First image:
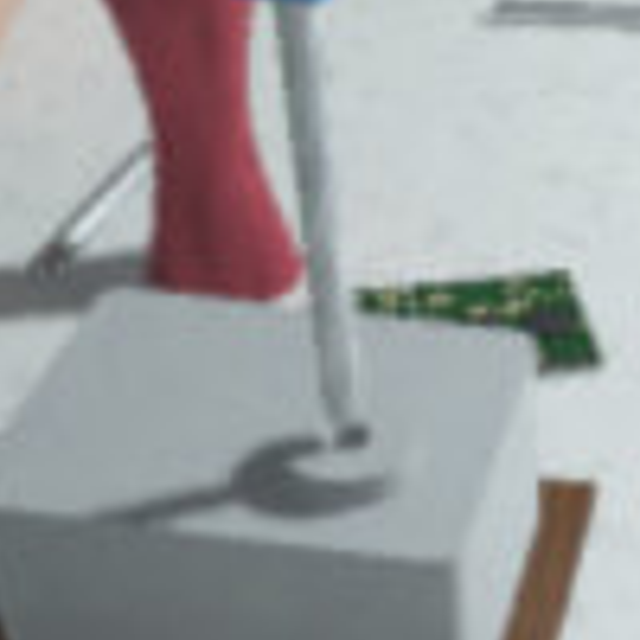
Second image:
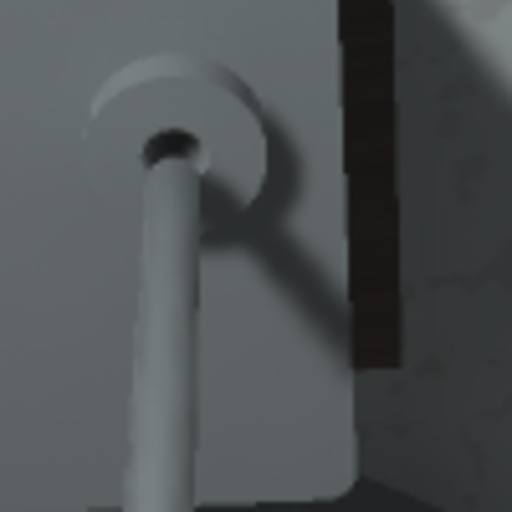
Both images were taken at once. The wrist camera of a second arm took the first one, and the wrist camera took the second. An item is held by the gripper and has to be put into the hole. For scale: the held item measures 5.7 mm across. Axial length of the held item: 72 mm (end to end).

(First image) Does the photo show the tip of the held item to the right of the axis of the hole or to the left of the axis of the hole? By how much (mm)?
0 mm
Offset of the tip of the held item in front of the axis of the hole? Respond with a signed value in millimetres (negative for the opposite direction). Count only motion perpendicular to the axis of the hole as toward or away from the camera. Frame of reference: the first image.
0
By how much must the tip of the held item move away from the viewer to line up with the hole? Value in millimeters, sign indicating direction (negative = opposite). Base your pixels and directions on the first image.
0
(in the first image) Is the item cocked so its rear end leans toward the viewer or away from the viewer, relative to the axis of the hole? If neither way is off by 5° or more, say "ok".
ok
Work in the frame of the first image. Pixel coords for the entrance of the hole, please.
(346, 436)
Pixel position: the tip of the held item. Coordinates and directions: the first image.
(345, 423)
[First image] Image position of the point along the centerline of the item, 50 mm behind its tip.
(305, 75)
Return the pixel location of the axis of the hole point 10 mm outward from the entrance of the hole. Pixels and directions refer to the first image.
(340, 377)
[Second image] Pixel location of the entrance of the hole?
(175, 157)
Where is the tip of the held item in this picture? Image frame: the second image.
(174, 169)
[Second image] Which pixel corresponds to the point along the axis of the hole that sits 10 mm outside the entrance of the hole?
(172, 209)
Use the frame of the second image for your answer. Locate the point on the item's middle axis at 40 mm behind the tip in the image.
(163, 421)
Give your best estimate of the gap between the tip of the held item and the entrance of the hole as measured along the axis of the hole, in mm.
2 mm
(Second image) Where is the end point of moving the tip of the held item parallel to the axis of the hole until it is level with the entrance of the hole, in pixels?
(175, 157)
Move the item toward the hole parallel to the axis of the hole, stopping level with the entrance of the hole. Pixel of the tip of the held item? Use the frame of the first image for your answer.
(346, 436)
